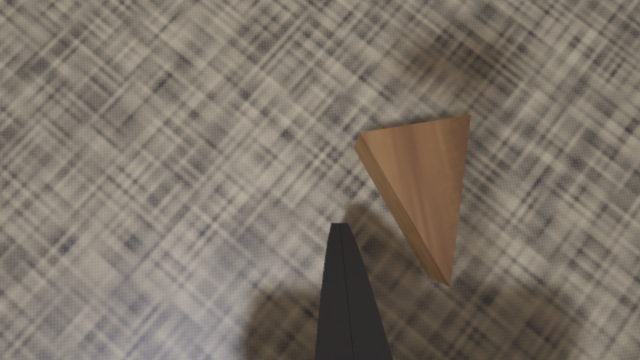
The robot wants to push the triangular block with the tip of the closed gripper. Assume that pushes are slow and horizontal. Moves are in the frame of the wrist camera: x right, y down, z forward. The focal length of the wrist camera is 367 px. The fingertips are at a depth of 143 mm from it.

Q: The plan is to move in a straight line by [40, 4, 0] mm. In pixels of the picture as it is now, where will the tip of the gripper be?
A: [441, 239]

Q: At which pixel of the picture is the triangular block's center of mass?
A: [417, 180]

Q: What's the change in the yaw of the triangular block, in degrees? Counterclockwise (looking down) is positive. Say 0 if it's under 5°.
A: 22
